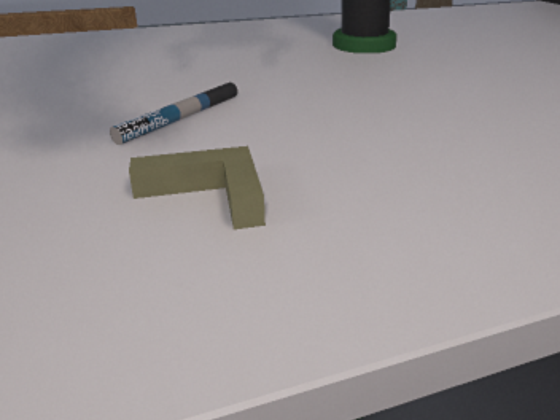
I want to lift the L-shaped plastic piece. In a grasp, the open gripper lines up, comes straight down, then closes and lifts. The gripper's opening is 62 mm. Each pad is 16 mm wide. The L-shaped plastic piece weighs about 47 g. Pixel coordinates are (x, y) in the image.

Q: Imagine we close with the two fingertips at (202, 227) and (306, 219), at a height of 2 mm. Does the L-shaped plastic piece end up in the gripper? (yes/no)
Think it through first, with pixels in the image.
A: Way in: clear.
The fingers overlap it by 19 mm from their tips.
Width at the pads: 19 mm
Once gripped, the pads press on it about 5° from head-on.
Weight: about 47 g
Center of mass: (211, 178), 48 mm horizontally from the middle of where it's gripped
The pads can hold that.
Answer: yes
